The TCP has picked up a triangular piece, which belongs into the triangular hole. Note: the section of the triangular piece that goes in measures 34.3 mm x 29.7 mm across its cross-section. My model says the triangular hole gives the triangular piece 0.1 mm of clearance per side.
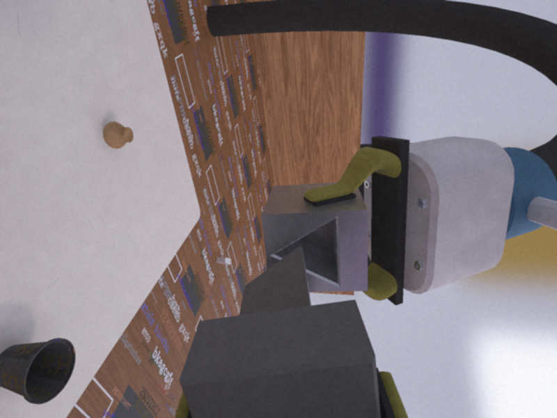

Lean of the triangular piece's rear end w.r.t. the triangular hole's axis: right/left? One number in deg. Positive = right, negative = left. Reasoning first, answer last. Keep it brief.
Leading end at (286, 280)
50 mm back along its center line: (288, 362)
If it were straight, that would be at (273, 363)
The difference has a component of 14.6 px right
At about 3.06 px/mm, that's 14.6 / 3.06 = 4.8 mm
Its rear end leans asin(4.8 / 50) = 6° that way, so its leading end points left
Answer: 6
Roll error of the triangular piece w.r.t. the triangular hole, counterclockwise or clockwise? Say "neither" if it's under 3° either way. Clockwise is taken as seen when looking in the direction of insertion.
Counterclockwise
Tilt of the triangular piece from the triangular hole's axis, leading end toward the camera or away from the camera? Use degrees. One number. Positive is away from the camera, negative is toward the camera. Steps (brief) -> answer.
Leading end at (286, 280)
50 mm back along its center line: (288, 362)
If it were straight, that would be at (273, 363)
The difference has a component of 1.7 px toward the camera
At about 2.38 px/mm, that's 1.7 / 2.38 = 0.7 mm
Its rear end leans asin(0.7 / 50) = 1° that way, so its leading end points away from the camera
Answer: 1
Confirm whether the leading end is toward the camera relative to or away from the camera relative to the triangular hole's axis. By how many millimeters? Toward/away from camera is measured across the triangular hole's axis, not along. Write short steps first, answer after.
Leading end at (286, 280), triangular hole at (315, 253)
Gap along the axis ≈ 7.1 mm
Pushed straight in, it lands at (287, 272)
Its miss has a component of 20.9 px away from the camera
Scale that way ≈ 1.83 px/mm
Offset = 20.9 / 1.83 = 11.4 mm
Answer: Away, 11.4 mm
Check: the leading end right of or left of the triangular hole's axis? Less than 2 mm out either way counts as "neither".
Left
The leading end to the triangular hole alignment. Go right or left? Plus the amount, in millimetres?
Right, 13.0 mm
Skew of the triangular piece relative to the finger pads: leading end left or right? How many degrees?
0°
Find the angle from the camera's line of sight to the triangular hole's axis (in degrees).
28°
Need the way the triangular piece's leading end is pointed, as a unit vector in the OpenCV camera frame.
[0.01, -0.33, 0.94]
